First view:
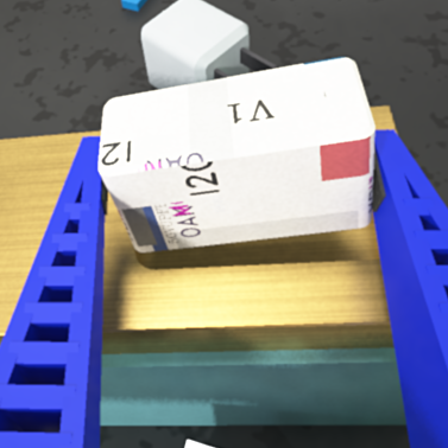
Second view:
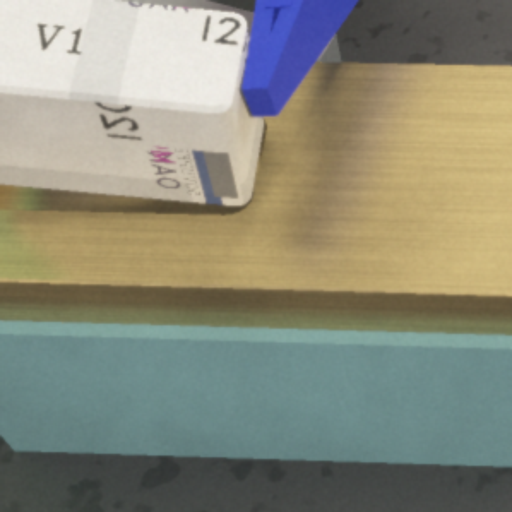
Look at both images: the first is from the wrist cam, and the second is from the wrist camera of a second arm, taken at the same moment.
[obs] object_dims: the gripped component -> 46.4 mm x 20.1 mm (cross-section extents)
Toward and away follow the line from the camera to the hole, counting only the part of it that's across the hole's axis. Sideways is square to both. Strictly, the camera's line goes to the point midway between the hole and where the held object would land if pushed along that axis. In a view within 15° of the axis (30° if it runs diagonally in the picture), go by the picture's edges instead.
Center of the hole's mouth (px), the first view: [254, 213]
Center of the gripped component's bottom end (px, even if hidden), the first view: [244, 202]
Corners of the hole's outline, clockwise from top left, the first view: [136, 176], [369, 159], [395, 258], [134, 270]
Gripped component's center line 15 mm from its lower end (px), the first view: [234, 155]
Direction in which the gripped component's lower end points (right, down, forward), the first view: [0.29, 0.63, 0.72]
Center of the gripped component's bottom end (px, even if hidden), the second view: [124, 149]
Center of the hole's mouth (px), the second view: [119, 158]
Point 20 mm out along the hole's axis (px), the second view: [80, 75]
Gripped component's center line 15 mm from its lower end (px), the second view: [104, 93]
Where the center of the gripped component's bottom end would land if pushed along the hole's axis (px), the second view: [130, 162]
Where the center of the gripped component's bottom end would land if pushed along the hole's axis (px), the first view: [244, 211]

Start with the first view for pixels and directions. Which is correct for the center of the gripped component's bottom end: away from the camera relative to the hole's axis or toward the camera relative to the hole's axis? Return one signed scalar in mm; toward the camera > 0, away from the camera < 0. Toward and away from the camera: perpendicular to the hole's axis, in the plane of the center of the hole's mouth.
-0.6

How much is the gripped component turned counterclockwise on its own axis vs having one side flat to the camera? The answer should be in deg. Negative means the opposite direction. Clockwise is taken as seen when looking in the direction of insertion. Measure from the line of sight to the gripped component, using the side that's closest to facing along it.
-5

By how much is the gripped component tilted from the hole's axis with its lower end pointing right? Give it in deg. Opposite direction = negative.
7

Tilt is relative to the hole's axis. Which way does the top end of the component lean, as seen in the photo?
Left

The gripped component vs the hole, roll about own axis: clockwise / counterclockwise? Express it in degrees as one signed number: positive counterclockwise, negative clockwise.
0

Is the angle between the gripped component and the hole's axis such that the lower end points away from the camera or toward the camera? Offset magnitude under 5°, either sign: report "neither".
neither

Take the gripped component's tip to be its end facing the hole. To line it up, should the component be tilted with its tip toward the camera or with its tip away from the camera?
Tilt it 4° with its tip away from the camera.

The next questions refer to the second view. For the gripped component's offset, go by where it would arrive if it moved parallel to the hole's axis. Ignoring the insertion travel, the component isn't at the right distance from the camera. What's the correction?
Move it farther from the camera.

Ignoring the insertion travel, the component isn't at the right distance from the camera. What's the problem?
It's too close to the camera.
